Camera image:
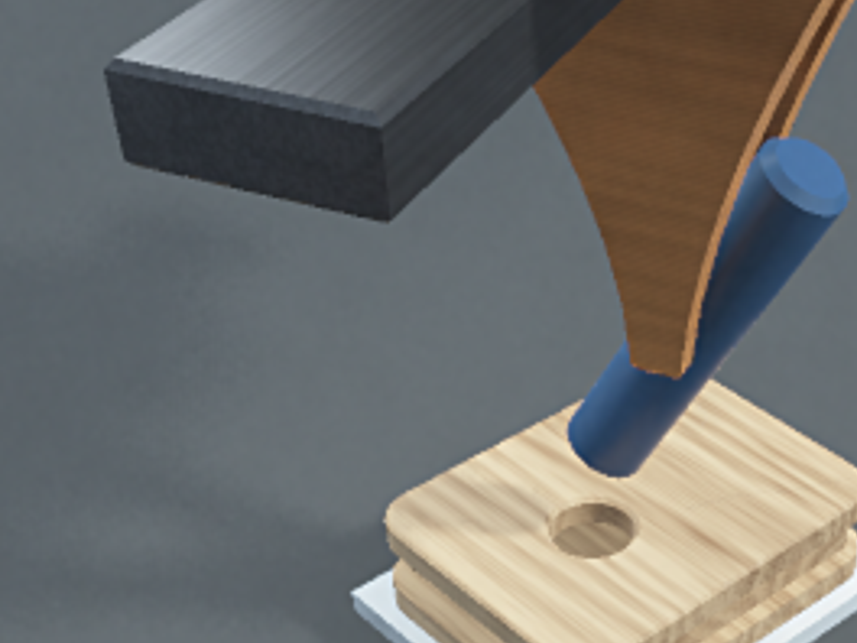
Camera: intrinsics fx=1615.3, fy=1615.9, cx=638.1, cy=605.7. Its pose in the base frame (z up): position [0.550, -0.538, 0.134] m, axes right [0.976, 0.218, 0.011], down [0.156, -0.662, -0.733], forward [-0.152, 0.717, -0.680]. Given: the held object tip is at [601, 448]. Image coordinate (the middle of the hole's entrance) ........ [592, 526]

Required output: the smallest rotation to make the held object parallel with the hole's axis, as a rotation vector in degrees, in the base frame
[-5, -28, 0]
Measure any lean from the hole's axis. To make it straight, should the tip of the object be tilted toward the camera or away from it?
The tip should be tilted 13° toward the camera.
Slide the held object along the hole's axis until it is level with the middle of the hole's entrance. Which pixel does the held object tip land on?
[602, 528]
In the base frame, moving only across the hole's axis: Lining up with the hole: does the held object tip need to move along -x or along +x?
-x
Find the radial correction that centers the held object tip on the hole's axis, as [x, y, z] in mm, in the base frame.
[-1.2, 0.2, 0.0]
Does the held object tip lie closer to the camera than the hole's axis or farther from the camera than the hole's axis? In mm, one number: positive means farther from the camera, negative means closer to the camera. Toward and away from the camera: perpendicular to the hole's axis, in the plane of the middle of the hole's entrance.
-0.5
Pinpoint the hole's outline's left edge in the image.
[548, 526]
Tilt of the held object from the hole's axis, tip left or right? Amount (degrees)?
26° left
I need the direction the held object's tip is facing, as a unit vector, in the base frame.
[-0.47, 0.09, -0.88]
